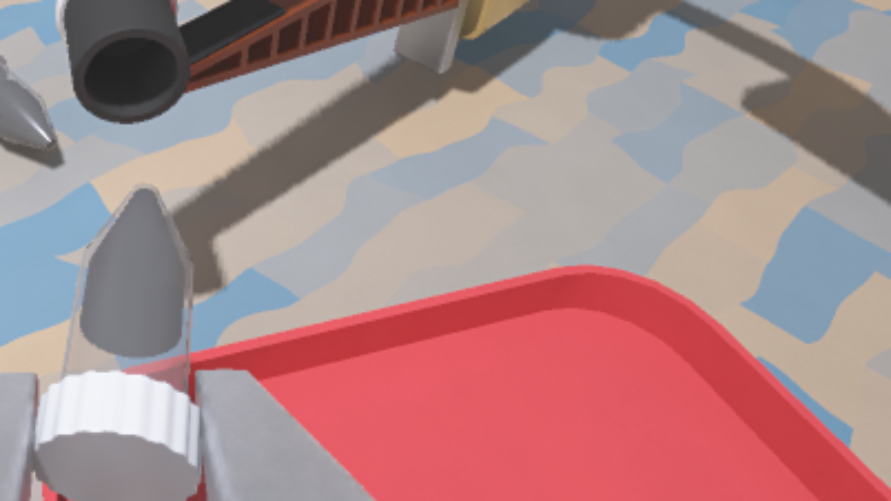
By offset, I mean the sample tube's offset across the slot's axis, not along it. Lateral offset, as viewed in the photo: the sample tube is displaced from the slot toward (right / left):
Left

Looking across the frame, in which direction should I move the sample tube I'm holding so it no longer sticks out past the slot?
To the right.

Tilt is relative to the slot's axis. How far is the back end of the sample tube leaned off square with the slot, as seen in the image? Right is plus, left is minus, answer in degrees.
-14°

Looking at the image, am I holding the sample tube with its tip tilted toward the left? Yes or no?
No

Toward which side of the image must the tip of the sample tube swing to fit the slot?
Left

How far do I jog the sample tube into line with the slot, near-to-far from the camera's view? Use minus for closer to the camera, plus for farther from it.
-2.2 mm

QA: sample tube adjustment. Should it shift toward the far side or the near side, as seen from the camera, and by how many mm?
Near side, 2.2 mm

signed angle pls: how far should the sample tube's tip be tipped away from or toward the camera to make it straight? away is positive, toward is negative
+2°

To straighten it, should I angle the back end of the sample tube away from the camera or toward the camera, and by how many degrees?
Toward the camera, 2 degrees
